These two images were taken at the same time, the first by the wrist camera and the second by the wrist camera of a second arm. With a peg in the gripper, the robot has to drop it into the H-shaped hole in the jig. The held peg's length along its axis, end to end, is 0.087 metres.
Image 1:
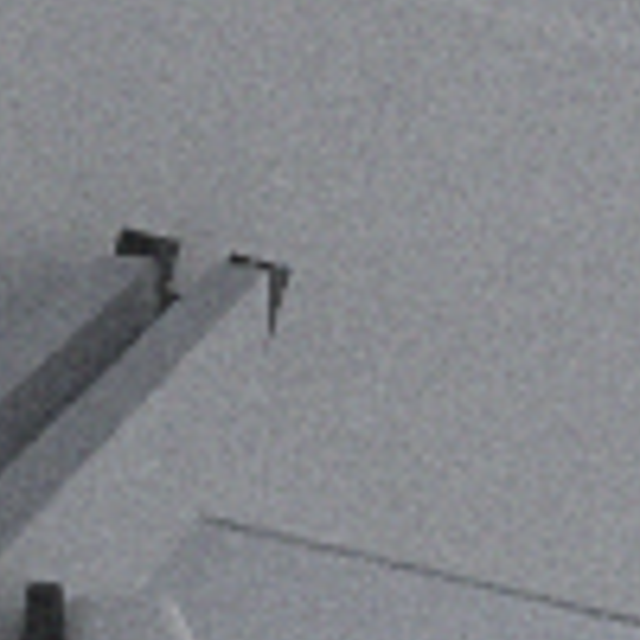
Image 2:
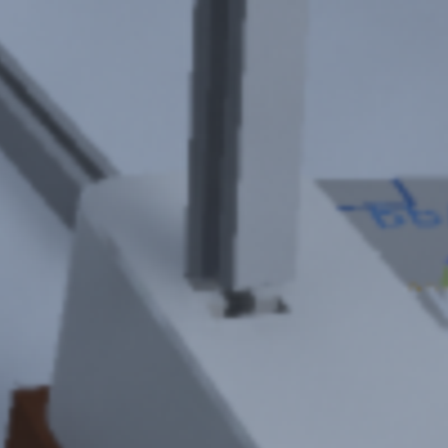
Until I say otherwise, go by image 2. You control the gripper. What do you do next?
Tilt the peg's rear end 9.2 degrees right and 17.2 degrees closer to the camera, pivoting on its leading end. Turn it 14.3 degrees clockwise, as seen from its rear end. Then slide it straight in.
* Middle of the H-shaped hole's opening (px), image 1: (182, 328)
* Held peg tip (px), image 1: (185, 341)
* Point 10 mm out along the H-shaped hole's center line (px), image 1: (198, 387)
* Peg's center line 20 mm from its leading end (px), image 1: (99, 430)
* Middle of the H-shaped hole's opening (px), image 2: (237, 294)
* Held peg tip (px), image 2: (239, 280)
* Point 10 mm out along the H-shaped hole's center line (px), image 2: (251, 226)
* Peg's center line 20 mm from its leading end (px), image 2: (246, 124)
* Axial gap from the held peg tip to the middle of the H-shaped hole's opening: 2.1 mm
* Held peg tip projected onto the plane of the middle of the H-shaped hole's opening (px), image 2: (236, 294)
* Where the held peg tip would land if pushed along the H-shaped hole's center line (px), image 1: (182, 329)

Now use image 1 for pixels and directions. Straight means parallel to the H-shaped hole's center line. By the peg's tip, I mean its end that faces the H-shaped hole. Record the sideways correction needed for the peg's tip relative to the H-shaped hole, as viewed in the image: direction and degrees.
Left, 16.7°

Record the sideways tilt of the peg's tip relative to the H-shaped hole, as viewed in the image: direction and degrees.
Right, 16.7°
